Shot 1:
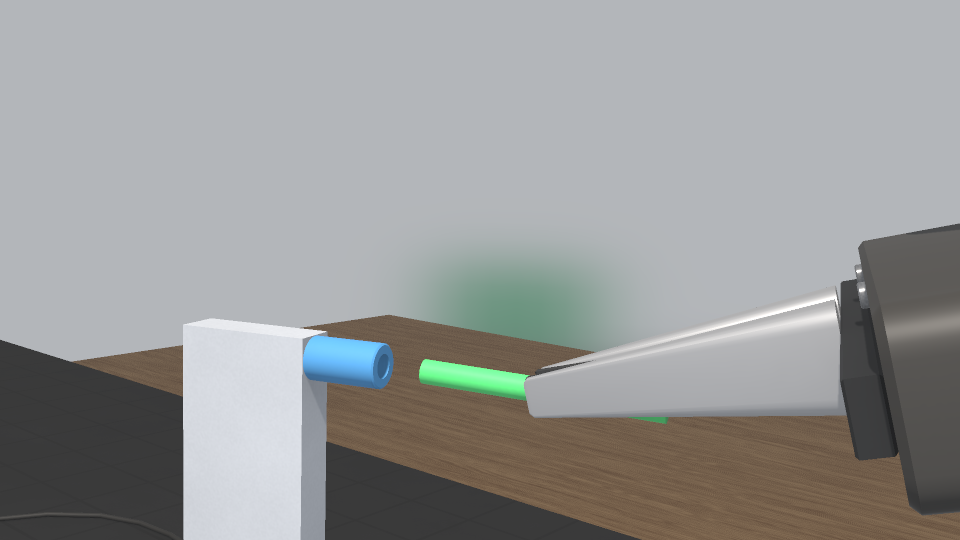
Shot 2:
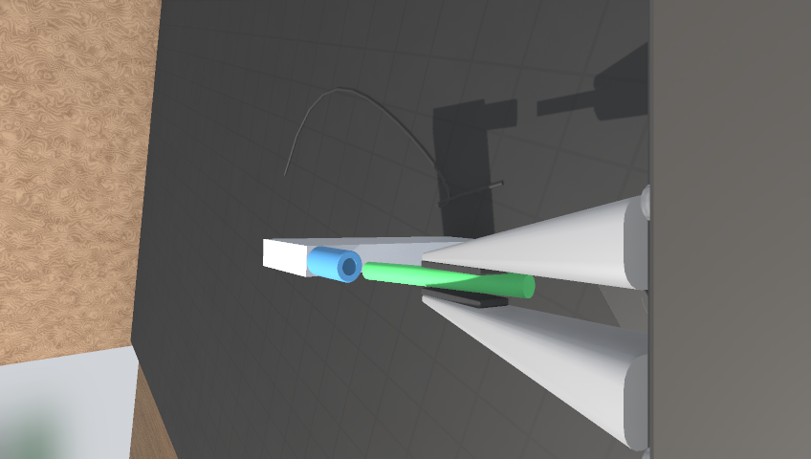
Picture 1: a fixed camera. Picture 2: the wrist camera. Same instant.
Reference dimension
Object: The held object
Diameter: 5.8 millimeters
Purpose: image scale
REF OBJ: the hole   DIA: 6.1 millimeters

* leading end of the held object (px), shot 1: [424, 371]
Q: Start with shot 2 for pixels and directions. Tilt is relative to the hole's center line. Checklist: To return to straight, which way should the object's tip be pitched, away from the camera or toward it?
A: The tip should be pitched 2° away from the camera.
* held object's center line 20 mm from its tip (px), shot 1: [503, 384]
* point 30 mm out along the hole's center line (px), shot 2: [408, 278]
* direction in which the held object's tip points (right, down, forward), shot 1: [-0.94, -0.12, 0.32]
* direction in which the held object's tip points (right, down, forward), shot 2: [-0.71, 0.00, 0.70]
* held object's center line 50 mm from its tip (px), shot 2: [500, 283]
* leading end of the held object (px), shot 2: [369, 270]
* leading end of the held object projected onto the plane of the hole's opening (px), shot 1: [383, 366]
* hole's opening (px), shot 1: [383, 366]
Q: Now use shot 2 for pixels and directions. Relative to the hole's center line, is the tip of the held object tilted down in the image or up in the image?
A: down
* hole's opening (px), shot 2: [349, 266]
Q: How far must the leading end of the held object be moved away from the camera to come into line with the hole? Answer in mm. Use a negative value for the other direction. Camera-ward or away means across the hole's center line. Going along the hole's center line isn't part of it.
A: 0
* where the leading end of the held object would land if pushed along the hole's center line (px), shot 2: [349, 266]
